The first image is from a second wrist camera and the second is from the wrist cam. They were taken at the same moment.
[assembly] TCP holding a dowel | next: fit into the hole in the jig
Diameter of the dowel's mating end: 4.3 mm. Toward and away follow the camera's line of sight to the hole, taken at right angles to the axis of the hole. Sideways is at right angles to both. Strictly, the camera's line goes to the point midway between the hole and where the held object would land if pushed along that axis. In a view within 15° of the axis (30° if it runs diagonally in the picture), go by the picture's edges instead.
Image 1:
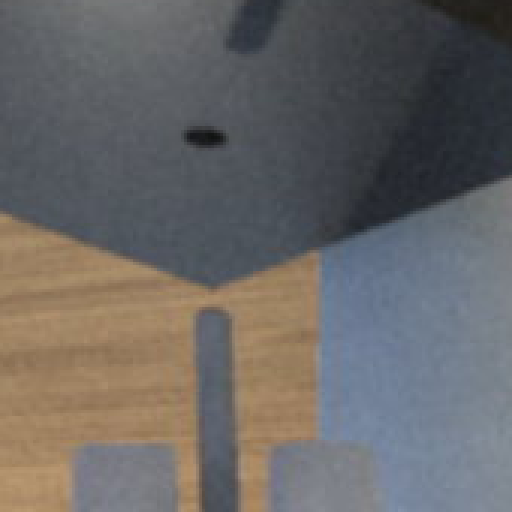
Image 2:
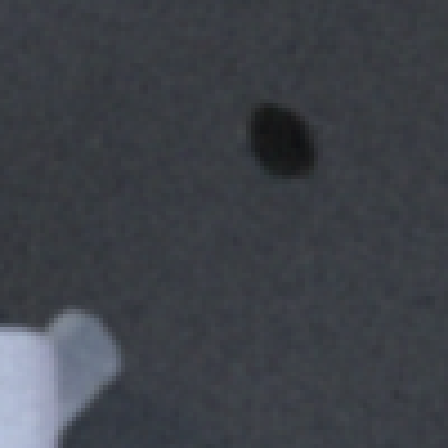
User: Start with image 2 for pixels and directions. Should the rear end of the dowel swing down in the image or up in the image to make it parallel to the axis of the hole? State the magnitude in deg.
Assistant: Up, 1.1°
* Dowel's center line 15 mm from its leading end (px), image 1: [217, 454]
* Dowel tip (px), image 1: [212, 313]
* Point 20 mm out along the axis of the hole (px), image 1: [198, 298]
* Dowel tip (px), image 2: [92, 341]
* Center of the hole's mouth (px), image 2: [278, 144]
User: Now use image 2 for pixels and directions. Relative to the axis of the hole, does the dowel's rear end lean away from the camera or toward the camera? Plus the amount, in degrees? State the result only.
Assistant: Away, 4.6°
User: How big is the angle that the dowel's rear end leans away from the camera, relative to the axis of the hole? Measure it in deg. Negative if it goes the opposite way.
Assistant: 4.6
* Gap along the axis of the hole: 21.5 mm
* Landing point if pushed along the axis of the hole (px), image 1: [218, 138]
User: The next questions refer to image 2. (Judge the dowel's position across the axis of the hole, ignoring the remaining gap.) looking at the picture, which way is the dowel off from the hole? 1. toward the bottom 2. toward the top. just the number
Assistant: 1
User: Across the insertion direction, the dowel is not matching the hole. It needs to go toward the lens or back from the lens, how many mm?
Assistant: Toward the lens, 1.3 mm.
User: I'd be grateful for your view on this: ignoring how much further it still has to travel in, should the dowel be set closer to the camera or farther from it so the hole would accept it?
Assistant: closer
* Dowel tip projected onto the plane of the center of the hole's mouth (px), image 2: [276, 167]
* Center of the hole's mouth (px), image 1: [205, 137]
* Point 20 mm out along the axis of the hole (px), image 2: [107, 303]
